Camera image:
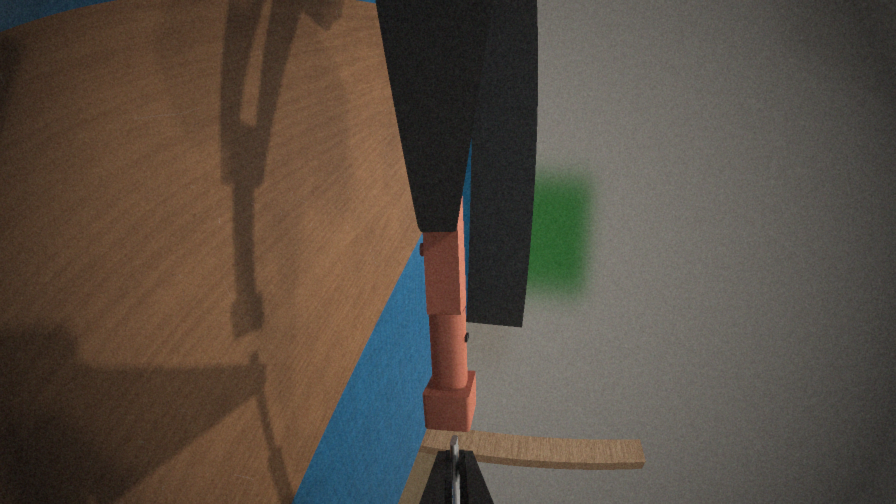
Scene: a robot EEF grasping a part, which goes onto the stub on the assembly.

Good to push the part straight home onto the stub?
Yes. It's lined up and straight, so slide it straight on.
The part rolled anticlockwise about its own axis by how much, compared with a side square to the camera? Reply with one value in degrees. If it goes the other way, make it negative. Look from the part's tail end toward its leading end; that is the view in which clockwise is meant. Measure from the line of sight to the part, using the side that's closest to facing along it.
-11
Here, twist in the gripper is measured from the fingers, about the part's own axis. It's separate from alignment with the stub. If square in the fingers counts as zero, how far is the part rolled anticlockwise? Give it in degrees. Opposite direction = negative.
-10
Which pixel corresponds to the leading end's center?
(452, 415)
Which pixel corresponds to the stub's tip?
(453, 440)
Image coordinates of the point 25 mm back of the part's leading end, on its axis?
(448, 344)
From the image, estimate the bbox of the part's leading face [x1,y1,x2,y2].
[424, 400, 476, 432]
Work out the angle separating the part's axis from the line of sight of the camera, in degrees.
57
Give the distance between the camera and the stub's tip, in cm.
12.0 cm
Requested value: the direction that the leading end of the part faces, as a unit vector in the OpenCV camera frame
[0.04, 0.99, 0.11]
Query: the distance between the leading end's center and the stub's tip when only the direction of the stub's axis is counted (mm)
10
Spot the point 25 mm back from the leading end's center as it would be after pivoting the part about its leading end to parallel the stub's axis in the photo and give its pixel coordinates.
(448, 344)
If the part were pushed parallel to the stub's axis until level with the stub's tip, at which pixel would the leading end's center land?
(453, 440)
